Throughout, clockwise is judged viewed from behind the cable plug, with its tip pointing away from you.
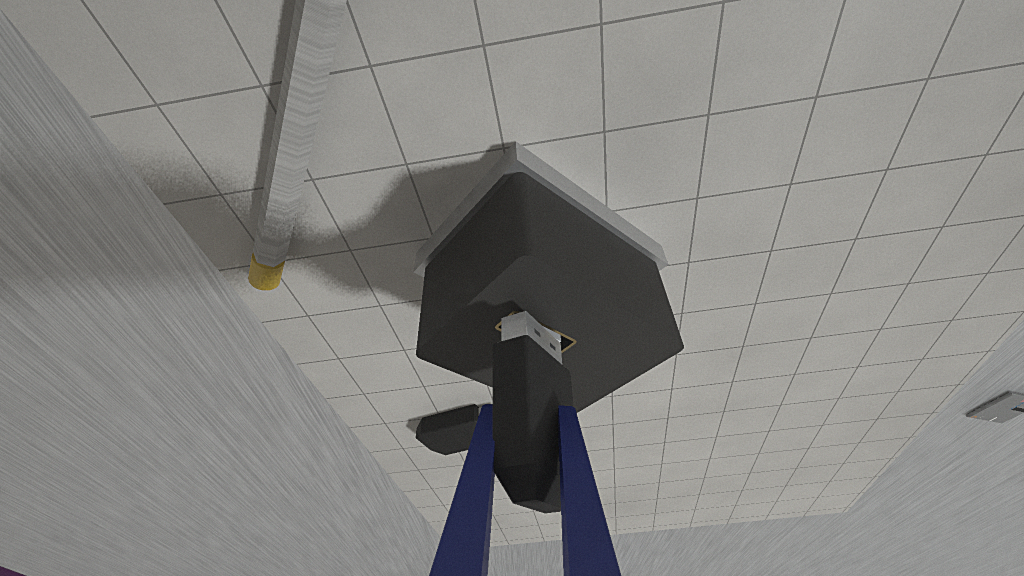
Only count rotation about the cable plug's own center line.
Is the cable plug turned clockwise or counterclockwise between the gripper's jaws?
counterclockwise
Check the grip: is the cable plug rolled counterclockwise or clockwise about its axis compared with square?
counterclockwise
